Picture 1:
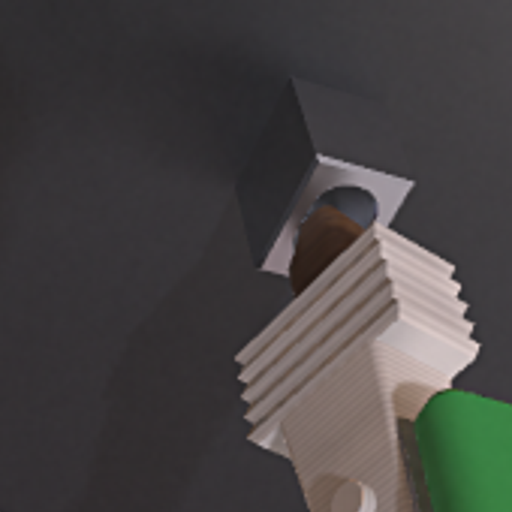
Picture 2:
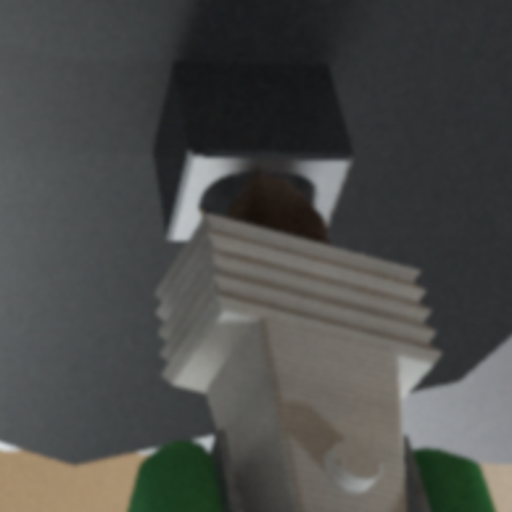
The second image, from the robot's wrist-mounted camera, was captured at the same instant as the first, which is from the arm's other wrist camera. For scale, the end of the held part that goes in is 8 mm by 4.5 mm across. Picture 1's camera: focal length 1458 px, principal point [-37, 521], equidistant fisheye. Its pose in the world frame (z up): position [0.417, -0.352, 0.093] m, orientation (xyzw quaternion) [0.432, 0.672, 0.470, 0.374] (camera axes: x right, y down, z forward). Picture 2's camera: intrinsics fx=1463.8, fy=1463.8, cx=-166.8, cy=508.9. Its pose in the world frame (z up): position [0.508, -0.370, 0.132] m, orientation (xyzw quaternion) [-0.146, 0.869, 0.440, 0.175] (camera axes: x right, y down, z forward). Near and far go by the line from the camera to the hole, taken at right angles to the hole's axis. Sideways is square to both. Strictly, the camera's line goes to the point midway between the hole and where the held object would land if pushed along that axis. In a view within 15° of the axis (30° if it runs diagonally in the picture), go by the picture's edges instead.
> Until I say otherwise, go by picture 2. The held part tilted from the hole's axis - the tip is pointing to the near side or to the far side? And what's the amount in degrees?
0.9 degrees to the far side
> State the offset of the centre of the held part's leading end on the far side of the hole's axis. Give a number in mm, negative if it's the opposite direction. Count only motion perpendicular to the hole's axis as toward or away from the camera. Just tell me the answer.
-1.4
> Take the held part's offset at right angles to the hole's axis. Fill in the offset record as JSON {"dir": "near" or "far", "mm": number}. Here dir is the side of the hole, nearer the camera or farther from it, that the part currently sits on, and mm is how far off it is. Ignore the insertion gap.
{"dir": "near", "mm": 1.4}
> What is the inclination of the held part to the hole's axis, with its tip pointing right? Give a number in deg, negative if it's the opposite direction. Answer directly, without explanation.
2.1
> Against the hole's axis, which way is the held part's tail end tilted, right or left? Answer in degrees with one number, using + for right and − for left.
-2.1
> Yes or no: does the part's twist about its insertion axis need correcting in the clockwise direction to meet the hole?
No
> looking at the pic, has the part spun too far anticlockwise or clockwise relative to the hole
clockwise
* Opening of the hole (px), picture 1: [334, 228]
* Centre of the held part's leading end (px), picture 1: [319, 222]
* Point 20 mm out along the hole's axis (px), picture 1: [384, 398]
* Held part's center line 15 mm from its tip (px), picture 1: [352, 350]
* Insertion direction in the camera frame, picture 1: [-0.01, -0.77, 0.63]
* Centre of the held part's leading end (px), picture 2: [269, 187]
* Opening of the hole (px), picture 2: [258, 202]
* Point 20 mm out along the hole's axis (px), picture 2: [298, 385]
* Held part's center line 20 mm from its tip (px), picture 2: [300, 371]
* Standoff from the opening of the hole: 0.2 mm
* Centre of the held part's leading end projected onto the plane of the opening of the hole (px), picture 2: [268, 185]
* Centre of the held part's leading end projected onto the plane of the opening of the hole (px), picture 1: [319, 220]
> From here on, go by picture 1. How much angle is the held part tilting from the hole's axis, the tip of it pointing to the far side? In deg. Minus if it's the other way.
-1.7
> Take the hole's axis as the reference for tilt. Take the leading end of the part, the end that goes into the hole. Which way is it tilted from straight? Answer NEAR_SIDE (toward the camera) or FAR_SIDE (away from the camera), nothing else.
NEAR_SIDE
